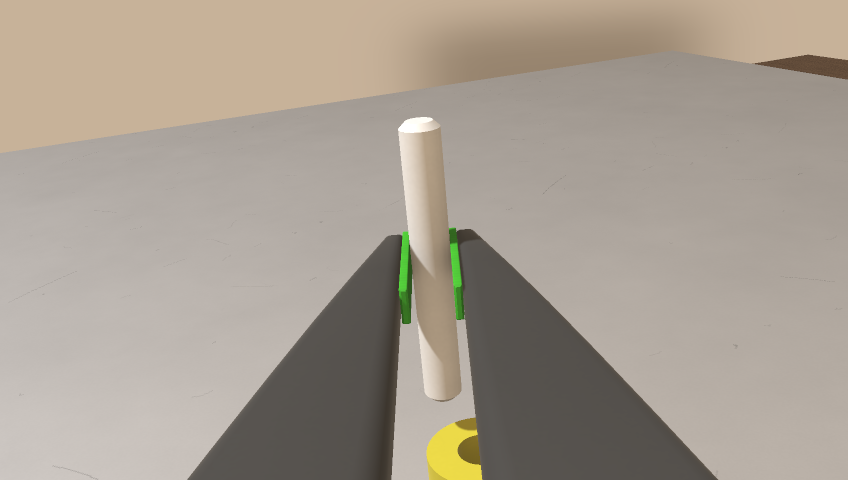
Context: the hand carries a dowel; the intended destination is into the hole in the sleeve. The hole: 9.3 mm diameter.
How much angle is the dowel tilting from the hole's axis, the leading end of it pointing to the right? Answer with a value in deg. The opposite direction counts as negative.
0
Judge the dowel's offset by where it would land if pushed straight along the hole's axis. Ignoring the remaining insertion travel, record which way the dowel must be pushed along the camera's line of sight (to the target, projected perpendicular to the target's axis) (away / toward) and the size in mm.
Toward, 8.8 mm
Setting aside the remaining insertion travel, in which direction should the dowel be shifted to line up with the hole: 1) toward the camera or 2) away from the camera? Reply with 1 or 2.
1
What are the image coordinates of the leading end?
(443, 394)
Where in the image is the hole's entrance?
(481, 449)
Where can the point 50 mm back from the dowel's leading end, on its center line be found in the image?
(421, 149)
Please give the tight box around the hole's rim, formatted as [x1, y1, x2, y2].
[457, 434, 506, 464]
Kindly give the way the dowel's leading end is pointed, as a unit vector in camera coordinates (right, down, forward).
[0.09, 0.93, 0.36]
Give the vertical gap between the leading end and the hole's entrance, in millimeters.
7.0 mm
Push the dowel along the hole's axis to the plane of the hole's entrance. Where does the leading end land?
(446, 424)
